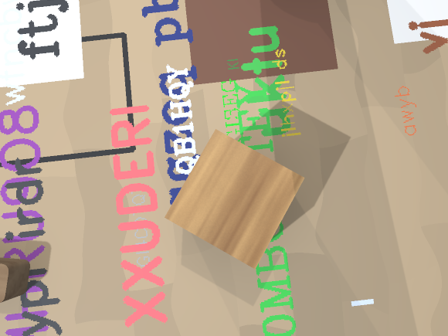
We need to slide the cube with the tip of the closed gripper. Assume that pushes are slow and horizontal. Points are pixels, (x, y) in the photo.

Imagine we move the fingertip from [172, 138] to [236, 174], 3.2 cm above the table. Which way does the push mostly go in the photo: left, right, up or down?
right

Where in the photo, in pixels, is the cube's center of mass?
[235, 199]

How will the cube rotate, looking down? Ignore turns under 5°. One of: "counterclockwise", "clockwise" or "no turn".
clockwise
